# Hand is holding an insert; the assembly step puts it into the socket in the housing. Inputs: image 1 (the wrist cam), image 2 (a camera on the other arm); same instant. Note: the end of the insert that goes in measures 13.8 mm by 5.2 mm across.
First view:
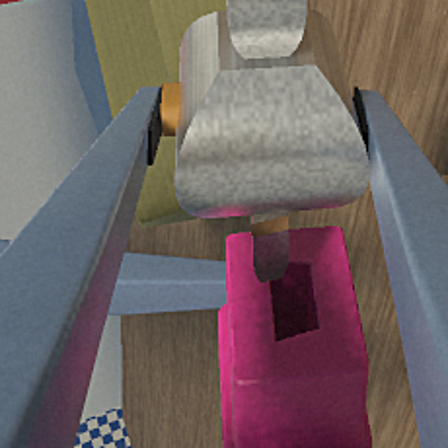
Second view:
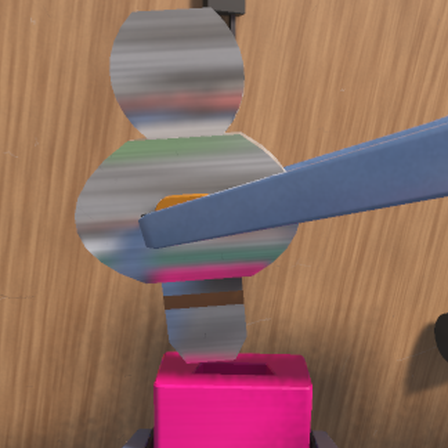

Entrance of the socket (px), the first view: [293, 296]
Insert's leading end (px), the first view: [269, 262]
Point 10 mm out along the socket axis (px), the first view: [294, 248]
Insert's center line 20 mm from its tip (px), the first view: [266, 153]
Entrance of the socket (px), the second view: [234, 368]
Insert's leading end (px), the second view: [211, 358]
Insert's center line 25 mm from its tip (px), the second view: [196, 222]
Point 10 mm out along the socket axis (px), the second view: [235, 317]
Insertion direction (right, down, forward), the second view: [-0.05, 0.95, 0.30]
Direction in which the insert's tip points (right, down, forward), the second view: [0.06, 0.94, 0.33]
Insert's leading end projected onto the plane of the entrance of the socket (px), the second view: [211, 373]
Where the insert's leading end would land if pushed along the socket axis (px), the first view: [269, 276]
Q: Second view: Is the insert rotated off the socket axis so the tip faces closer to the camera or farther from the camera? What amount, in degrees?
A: 1° farther
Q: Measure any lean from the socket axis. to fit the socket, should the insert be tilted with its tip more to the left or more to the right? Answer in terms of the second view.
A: left
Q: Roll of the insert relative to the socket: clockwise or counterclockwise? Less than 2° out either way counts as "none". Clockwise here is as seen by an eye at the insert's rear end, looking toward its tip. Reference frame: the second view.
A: none
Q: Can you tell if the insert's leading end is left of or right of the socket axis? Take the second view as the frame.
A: Left
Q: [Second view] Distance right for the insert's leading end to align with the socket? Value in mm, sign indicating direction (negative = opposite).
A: 4.3
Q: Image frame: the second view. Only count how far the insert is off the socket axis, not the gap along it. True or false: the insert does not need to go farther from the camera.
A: False
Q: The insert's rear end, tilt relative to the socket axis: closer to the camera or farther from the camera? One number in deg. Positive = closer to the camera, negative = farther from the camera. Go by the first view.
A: -6
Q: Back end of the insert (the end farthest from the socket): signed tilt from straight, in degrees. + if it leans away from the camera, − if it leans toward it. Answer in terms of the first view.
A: 6°
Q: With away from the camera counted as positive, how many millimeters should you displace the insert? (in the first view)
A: -3.8 mm
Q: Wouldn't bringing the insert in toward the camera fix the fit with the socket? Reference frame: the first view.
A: Yes
